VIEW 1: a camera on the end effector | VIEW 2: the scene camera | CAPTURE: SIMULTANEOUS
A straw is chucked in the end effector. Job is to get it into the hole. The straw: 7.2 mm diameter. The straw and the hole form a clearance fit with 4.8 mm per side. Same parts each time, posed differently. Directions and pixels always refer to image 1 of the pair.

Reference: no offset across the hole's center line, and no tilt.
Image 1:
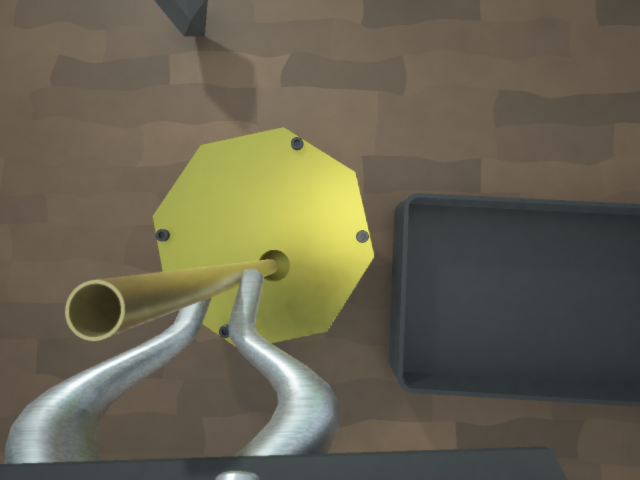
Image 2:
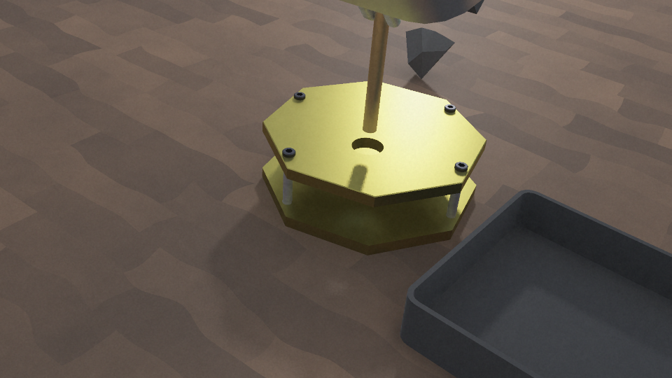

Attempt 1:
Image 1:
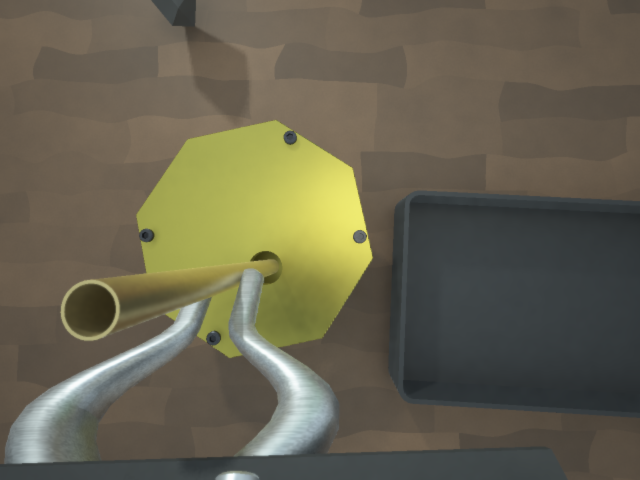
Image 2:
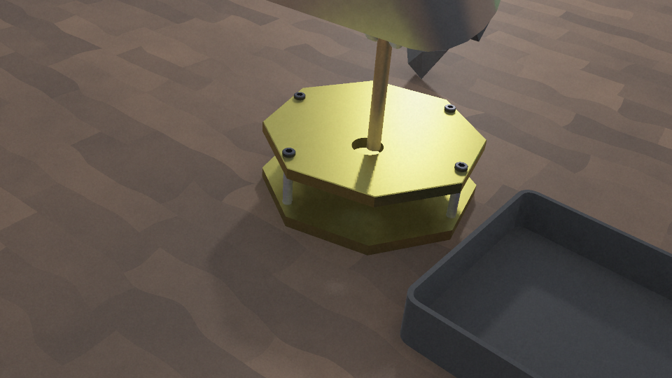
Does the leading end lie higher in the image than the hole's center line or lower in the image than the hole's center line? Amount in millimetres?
0.6 mm higher

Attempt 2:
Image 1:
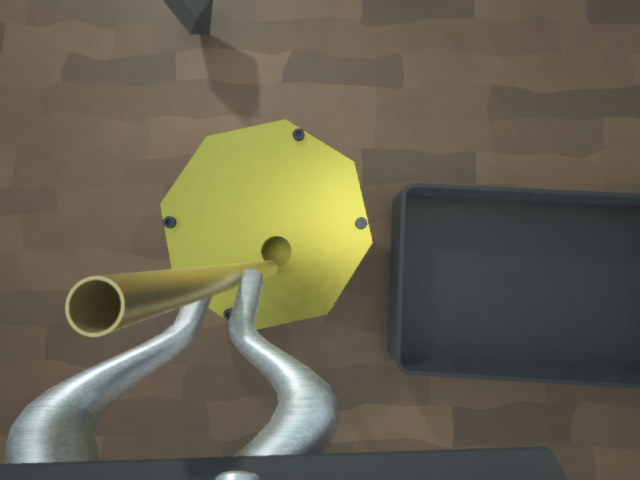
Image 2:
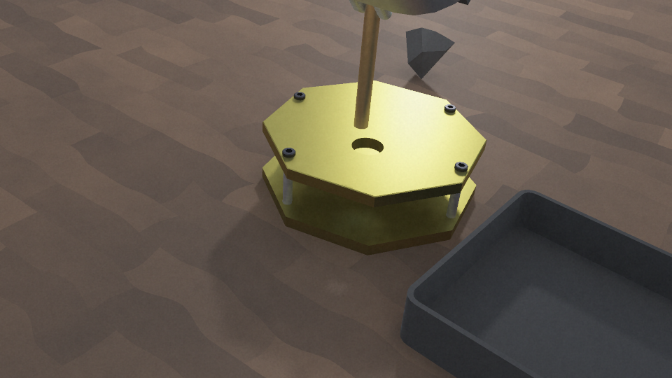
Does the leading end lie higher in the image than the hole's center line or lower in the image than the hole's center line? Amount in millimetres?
8.3 mm lower

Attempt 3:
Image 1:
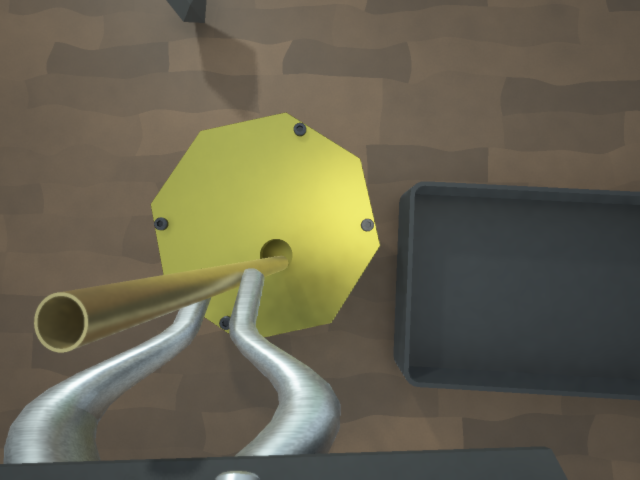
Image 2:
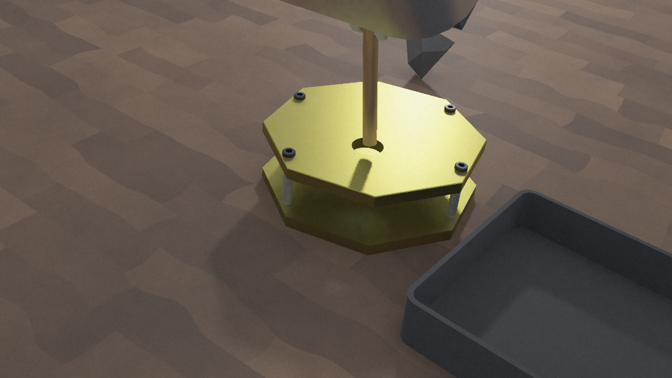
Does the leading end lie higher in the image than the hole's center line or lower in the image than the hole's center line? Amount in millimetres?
3.8 mm lower

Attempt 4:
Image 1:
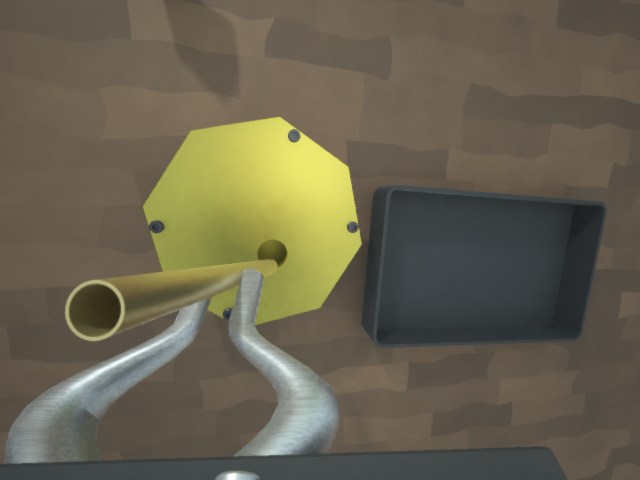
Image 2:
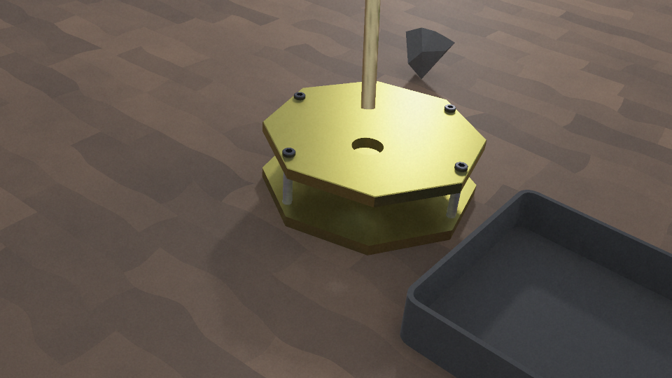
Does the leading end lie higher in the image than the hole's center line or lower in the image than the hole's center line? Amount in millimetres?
1.4 mm lower

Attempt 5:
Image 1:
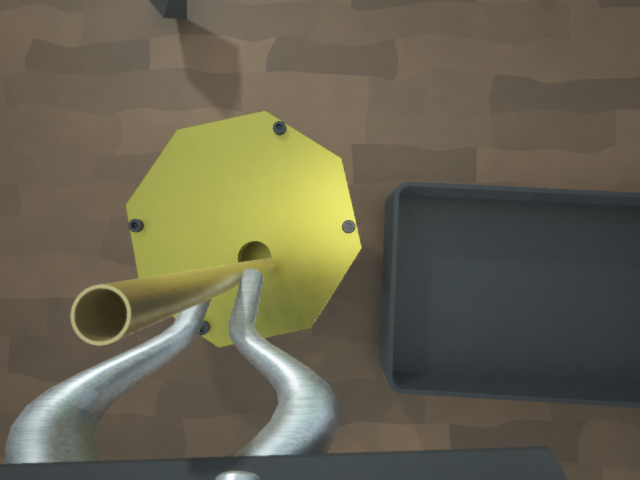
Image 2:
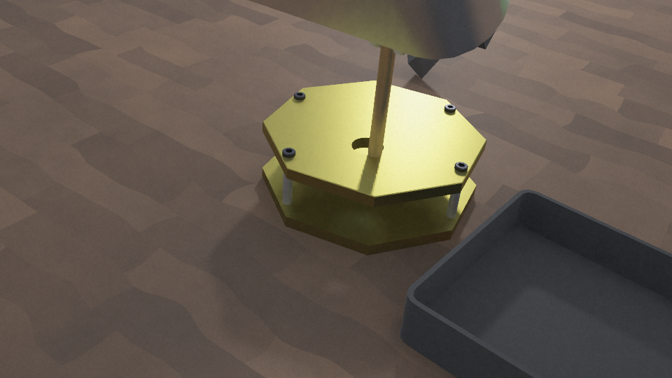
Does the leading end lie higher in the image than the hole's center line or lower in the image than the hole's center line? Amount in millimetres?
3.7 mm lower
